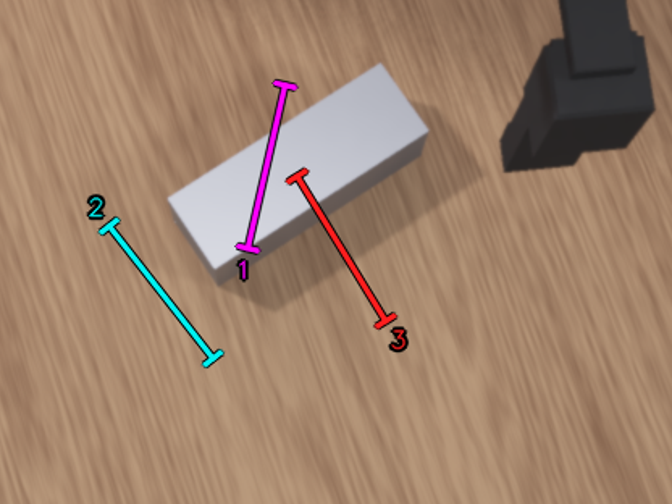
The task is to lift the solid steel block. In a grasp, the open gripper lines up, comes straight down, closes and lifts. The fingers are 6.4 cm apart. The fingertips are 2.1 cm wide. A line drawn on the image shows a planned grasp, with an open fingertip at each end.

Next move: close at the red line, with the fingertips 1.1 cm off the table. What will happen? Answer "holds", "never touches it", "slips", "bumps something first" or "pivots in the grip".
bumps something first
